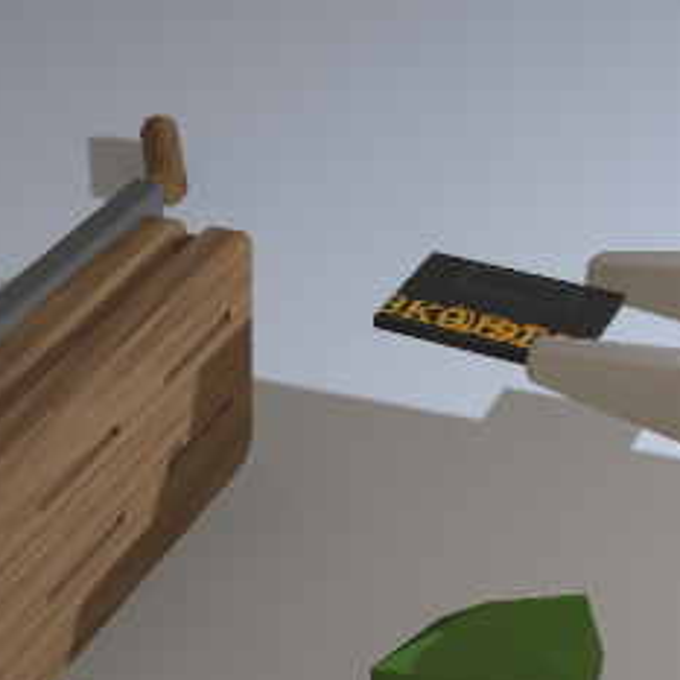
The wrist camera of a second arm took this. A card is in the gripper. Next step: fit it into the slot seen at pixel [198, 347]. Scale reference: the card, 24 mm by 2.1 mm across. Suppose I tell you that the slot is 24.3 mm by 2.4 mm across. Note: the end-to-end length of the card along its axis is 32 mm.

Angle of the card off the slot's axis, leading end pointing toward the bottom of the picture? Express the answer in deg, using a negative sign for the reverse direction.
-3
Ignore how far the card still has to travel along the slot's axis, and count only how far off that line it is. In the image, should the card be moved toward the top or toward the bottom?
Bottom
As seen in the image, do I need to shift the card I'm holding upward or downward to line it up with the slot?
downward
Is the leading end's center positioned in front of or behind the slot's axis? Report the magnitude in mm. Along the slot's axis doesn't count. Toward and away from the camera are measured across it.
behind, 9.8 mm
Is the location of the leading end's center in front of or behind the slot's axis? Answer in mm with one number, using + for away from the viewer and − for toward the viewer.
+9.8
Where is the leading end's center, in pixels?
[403, 288]
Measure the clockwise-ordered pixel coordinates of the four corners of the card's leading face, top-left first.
[432, 250], [431, 262], [372, 327], [373, 315]
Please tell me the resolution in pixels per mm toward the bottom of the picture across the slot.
6.0
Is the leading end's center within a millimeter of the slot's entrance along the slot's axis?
no
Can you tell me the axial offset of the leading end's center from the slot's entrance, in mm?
28.9 mm
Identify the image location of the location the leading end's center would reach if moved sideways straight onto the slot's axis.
[359, 383]
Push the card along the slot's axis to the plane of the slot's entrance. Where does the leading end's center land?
[242, 257]
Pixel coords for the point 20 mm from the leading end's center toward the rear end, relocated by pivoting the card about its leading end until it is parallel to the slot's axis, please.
[524, 311]
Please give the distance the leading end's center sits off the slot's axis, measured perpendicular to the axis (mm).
19.0 mm
